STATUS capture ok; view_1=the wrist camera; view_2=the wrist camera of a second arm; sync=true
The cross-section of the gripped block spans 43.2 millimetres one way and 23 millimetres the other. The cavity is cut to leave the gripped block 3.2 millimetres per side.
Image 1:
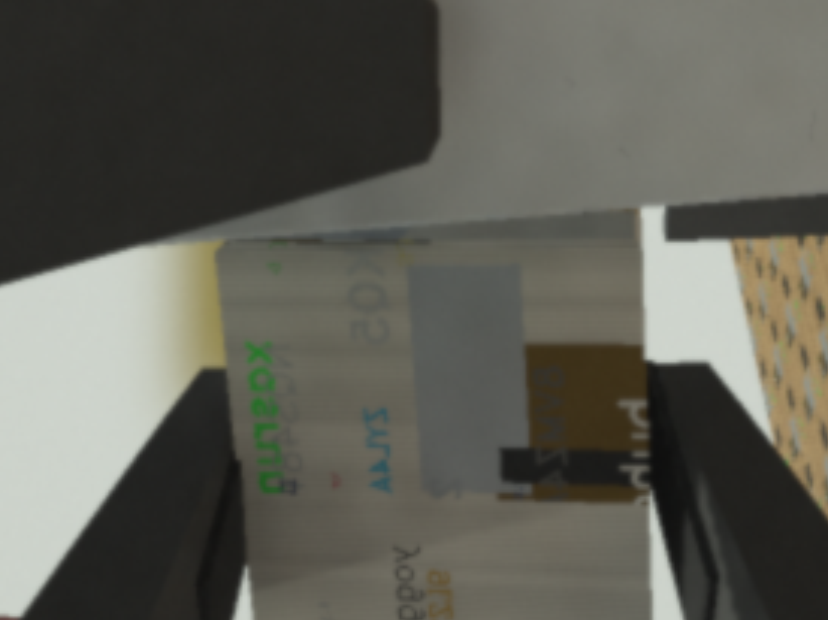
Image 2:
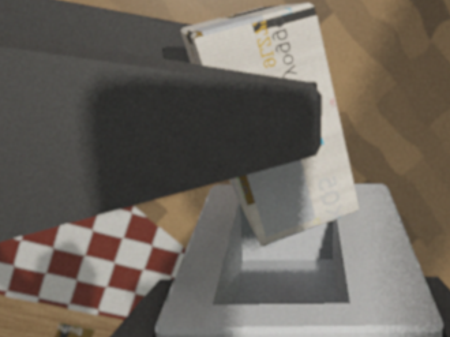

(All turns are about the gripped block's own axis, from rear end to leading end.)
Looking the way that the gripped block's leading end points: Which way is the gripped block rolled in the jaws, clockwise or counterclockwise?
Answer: Counterclockwise
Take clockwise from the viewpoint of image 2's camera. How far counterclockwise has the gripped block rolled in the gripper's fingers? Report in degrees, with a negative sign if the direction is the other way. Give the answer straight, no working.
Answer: 10
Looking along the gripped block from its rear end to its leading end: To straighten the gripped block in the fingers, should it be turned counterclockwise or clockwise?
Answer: Clockwise
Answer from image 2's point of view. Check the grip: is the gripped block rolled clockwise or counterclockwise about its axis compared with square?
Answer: Counterclockwise
